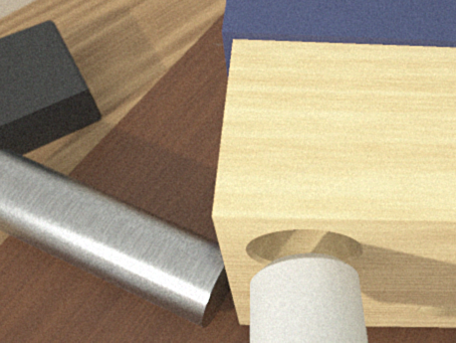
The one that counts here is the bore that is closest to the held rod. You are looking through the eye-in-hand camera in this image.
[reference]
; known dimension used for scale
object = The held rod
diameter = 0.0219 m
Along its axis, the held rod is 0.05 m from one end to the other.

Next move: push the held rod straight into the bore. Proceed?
No. Tilt the held rod's tail end 4 degrees left and 8 degrees away from the camera, pivoting on its leading end. Then slide it straight in.
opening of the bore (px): (304, 251)
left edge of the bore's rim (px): (250, 251)
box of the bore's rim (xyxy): [250, 231, 359, 269]
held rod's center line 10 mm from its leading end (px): (307, 323)
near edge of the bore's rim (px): (304, 230)
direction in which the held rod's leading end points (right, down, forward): [-0.08, -0.73, 0.67]
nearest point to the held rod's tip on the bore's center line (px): (304, 273)
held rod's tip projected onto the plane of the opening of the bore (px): (304, 252)
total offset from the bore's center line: 0 mm
